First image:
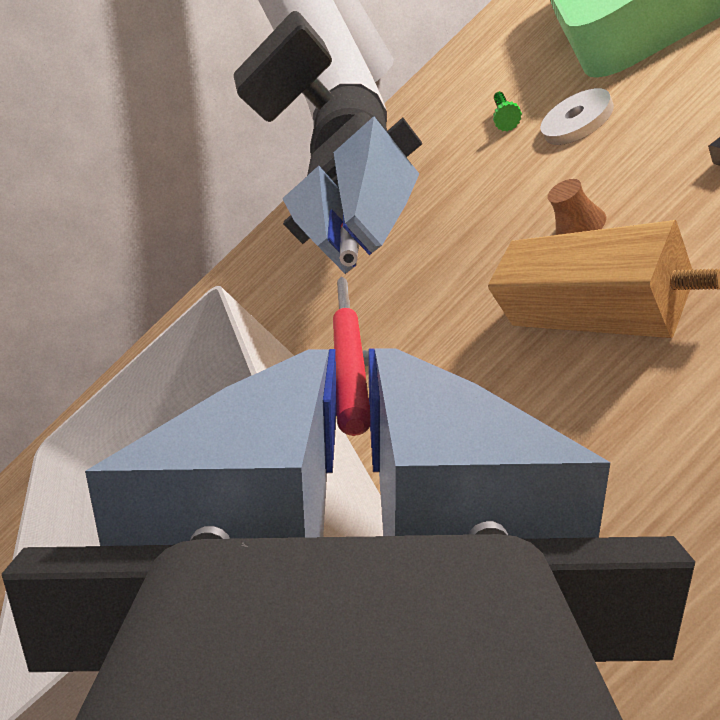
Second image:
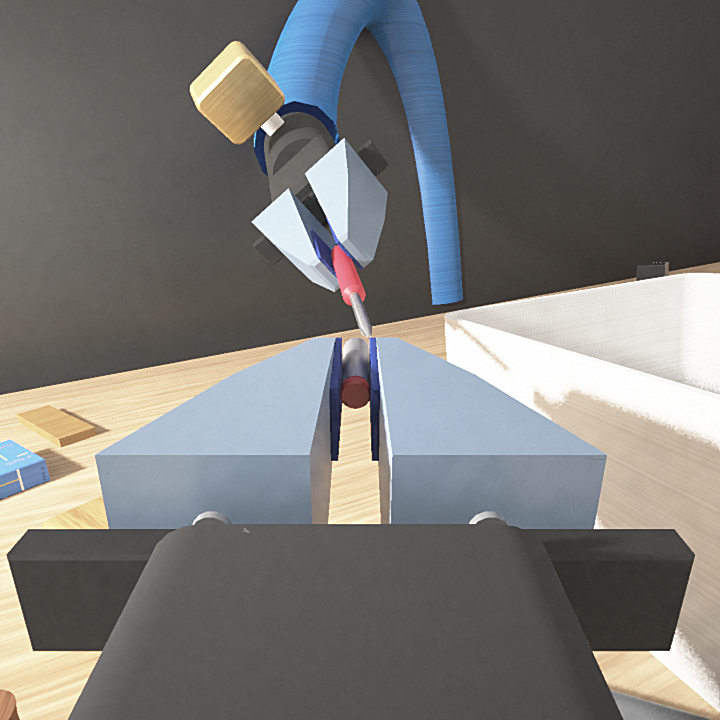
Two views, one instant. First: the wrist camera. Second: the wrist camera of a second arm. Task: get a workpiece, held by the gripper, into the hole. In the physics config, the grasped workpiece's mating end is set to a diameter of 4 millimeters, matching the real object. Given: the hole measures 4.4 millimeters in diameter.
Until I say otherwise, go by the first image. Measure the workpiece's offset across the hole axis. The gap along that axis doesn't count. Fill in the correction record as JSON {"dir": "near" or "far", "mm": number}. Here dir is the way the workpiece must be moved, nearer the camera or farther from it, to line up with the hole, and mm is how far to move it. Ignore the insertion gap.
{"dir": "near", "mm": 2.8}
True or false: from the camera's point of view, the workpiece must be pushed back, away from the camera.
False
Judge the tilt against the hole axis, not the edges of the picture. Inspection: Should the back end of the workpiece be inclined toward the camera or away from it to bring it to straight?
The back end should be inclined 8° away from the camera.
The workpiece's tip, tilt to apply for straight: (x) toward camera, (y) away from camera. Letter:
x
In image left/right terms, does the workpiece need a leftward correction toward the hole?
No
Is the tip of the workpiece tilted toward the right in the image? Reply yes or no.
no
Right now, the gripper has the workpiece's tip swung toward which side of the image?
Left
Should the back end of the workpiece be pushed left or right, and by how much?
Left, 2°
